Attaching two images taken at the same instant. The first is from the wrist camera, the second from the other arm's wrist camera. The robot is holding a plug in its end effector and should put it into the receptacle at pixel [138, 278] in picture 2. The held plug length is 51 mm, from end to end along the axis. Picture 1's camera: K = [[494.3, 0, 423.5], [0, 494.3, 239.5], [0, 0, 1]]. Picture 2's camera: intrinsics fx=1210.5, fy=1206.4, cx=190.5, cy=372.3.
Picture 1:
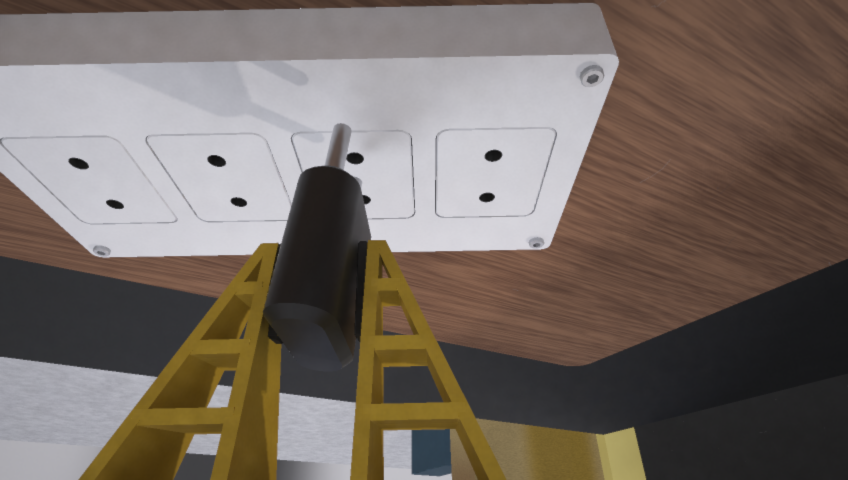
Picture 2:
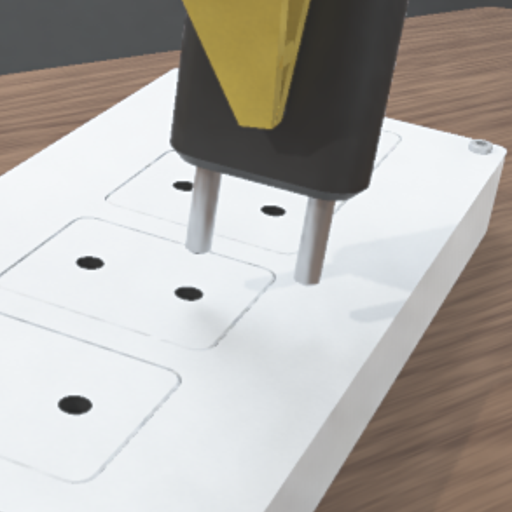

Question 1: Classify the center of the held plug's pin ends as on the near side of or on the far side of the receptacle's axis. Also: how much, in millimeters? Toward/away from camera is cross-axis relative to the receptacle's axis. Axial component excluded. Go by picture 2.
Near side, 8 mm
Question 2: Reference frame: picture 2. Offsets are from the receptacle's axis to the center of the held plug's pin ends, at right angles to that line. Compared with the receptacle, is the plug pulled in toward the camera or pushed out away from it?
Pulled in
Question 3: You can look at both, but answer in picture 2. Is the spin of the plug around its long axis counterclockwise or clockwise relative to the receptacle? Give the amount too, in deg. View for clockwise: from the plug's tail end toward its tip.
Counterclockwise, 1 degree
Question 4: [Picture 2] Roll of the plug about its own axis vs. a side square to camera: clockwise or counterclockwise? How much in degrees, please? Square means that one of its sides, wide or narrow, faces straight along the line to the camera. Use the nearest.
Clockwise, 17 degrees
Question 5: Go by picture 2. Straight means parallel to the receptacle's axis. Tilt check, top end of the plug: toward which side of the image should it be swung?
Left
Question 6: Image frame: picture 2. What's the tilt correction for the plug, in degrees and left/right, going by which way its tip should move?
2° right
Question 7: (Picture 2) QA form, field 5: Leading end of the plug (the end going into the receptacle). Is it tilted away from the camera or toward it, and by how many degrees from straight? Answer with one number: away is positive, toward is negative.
-4°
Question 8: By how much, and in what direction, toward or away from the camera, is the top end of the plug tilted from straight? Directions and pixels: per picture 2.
4° away from the camera
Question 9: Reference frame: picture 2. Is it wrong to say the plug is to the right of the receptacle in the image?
No
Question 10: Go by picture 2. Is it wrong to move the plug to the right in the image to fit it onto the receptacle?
Yes
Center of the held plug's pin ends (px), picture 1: (349, 156)
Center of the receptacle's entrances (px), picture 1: (359, 180)
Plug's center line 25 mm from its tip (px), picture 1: (332, 238)
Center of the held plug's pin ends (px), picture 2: (251, 265)
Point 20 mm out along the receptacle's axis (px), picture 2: (147, 170)
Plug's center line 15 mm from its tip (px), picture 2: (265, 178)
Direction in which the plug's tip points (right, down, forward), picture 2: [-0.13, 0.87, 0.48]
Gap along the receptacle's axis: 9 mm
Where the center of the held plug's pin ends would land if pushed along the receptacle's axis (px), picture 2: (244, 312)
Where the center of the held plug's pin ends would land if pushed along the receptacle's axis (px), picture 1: (351, 131)
